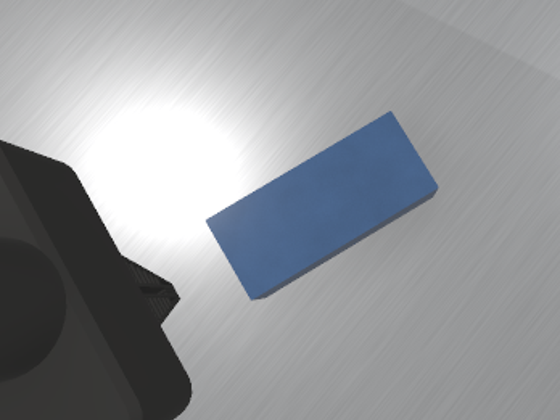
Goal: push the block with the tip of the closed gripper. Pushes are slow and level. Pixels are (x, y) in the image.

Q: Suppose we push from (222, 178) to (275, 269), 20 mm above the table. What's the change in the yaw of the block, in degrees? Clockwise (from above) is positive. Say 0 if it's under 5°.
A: -37

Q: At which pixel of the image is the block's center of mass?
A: (325, 208)
